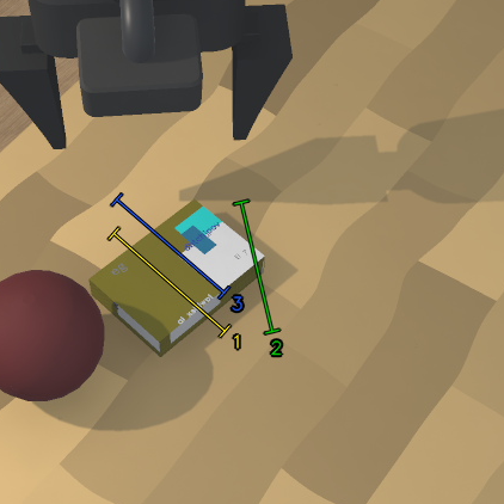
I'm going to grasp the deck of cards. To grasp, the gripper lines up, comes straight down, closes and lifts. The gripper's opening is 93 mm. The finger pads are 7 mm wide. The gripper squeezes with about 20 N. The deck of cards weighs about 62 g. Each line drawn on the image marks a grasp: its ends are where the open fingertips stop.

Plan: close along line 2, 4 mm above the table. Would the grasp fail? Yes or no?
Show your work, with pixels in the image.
Open fingertips: [241, 202] and [272, 331]
Way in: clear.
The fingers overlap it by 12 mm from their tips.
They meet a corner or a slope.
That's too steep for friction to hold.
Answer: Yes
